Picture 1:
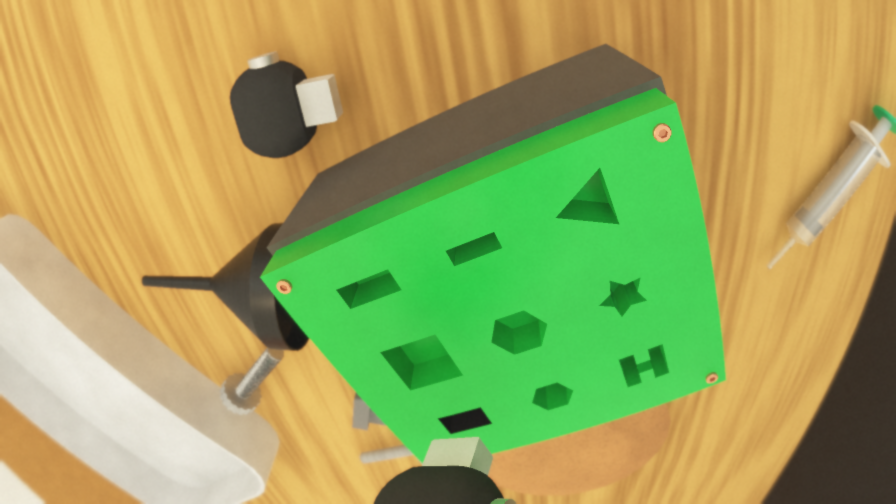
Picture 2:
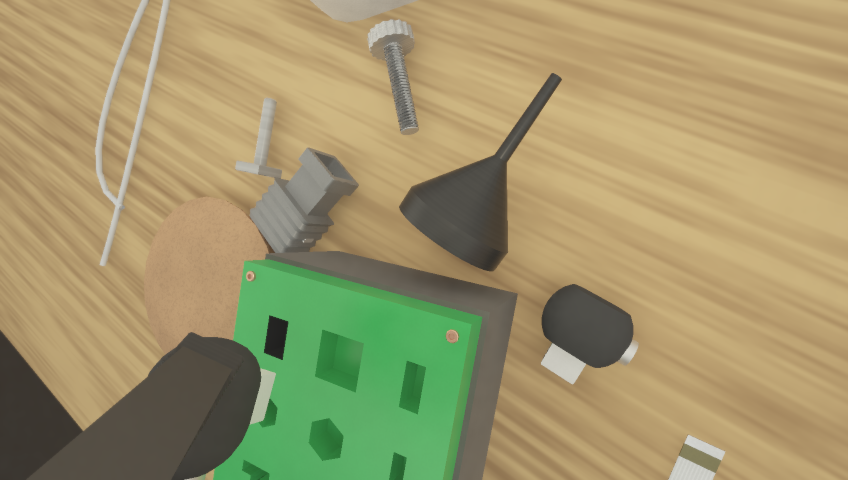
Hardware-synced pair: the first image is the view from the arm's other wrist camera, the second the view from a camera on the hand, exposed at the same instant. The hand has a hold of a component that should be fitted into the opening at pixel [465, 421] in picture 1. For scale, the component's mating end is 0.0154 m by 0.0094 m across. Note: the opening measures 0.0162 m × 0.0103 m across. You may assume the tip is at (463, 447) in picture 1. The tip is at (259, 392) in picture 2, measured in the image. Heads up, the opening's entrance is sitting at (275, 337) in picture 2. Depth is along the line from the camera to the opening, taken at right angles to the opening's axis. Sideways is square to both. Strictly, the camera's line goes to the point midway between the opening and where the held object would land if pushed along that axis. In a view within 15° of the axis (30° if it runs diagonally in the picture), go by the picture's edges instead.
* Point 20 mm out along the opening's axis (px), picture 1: (463, 469)
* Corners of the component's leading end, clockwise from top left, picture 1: (434, 439), (478, 436), (492, 455), (448, 457)
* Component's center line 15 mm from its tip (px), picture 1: (447, 492)
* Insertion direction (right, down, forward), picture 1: [0.06, -0.54, 0.84]
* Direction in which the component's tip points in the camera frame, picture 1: [0.30, -0.55, 0.78]
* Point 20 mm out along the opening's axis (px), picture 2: (235, 349)
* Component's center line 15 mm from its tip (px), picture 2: (226, 399)
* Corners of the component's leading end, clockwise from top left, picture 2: (254, 367), (276, 373), (264, 418), (242, 411)
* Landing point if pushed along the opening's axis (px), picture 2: (307, 370)
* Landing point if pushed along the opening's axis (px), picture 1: (465, 383)
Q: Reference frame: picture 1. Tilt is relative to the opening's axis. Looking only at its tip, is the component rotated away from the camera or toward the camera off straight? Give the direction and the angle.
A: Toward the camera, 2°
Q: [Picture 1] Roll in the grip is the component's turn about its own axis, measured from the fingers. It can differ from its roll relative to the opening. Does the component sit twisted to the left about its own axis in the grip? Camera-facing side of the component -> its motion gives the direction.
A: Yes
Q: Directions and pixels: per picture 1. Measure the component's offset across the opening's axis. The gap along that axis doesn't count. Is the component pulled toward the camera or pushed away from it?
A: pulled
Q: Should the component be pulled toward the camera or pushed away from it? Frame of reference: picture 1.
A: pushed
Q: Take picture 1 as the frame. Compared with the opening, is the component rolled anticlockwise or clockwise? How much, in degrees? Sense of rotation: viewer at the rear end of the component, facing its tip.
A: Anticlockwise, 2°
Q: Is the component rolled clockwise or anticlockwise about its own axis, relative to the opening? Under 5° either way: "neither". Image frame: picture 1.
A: neither
